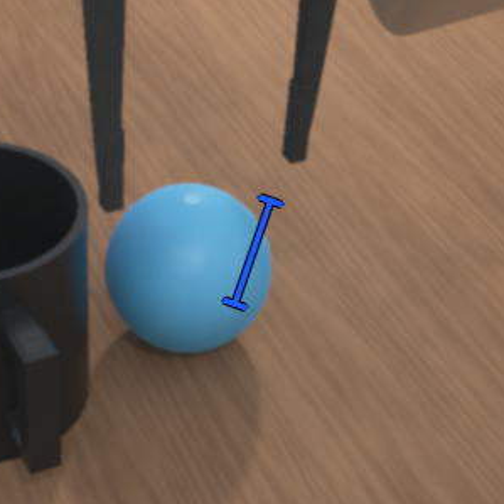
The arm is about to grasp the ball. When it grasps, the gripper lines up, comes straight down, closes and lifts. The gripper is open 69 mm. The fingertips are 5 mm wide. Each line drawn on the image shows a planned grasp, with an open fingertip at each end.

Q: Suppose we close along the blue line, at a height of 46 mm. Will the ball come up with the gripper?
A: No.
